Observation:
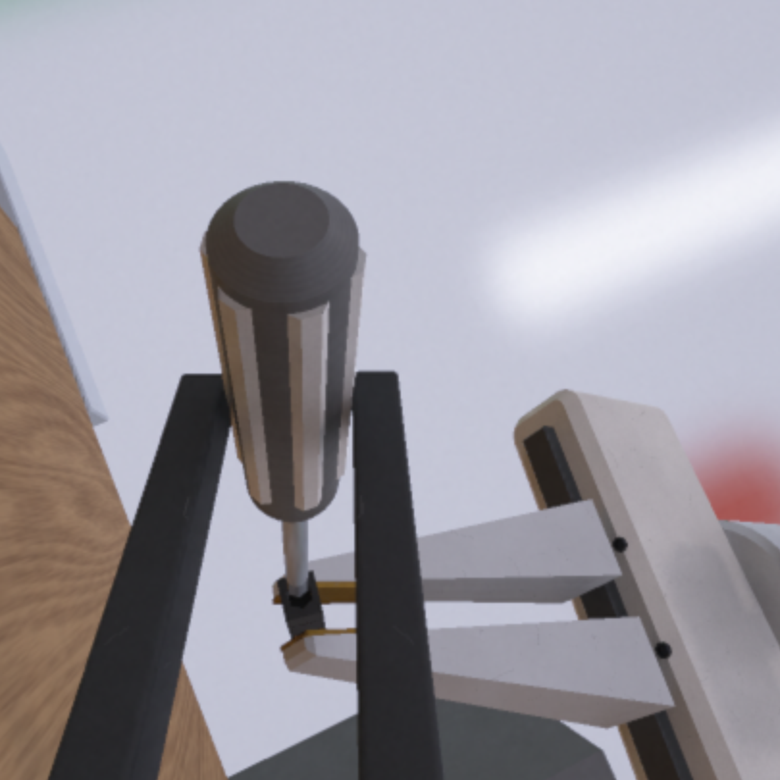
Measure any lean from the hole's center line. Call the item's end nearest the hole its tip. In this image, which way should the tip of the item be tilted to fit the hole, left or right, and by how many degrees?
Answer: Right, 3 degrees

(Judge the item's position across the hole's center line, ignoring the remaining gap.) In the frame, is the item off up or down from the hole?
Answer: up

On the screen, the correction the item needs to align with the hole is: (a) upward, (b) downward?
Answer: (b) downward

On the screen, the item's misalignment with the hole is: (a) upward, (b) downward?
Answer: (a) upward
